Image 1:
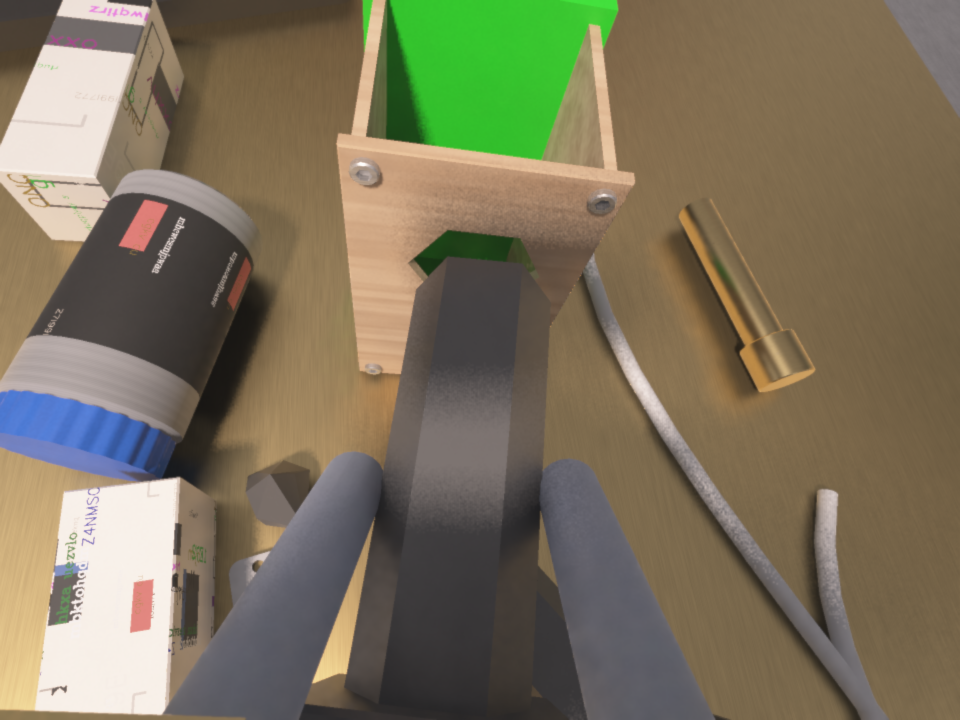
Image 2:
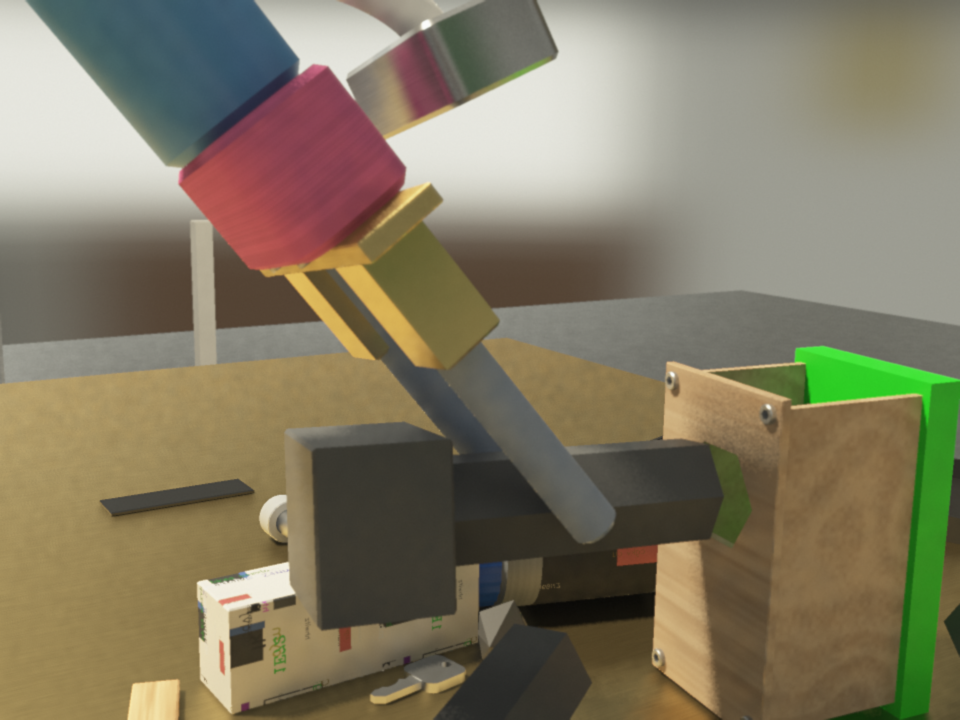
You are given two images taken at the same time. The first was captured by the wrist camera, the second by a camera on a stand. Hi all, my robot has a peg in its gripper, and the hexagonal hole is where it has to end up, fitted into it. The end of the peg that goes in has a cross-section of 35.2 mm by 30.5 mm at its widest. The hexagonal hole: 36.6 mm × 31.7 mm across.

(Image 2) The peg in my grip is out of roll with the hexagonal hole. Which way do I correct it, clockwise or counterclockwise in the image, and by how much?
Clockwise, by 8°.
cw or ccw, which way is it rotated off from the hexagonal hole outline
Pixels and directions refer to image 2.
ccw
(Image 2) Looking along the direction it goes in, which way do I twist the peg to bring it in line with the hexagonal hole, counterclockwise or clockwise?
Twist it 8° clockwise.
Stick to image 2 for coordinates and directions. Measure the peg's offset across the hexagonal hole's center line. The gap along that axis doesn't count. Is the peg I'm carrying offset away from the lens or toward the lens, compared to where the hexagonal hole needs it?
It's offset toward the lens.
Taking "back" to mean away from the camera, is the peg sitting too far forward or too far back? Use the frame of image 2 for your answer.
too far forward
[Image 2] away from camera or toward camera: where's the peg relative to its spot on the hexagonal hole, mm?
toward camera, 3 mm
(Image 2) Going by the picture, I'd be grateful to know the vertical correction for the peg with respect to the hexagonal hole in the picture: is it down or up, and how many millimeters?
Down, 3 mm
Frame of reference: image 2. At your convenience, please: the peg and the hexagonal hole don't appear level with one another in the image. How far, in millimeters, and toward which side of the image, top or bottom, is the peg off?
Toward the top, 3 mm
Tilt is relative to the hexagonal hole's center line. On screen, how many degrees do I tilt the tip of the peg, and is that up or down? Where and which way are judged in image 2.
2°, up
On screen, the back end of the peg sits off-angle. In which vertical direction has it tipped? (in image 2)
Up
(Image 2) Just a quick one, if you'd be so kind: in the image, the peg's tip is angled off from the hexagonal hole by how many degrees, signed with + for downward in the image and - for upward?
+2°
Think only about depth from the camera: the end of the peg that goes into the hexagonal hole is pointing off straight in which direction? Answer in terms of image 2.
Toward the camera
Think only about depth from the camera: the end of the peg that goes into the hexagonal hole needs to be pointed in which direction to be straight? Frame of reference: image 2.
Away from the camera
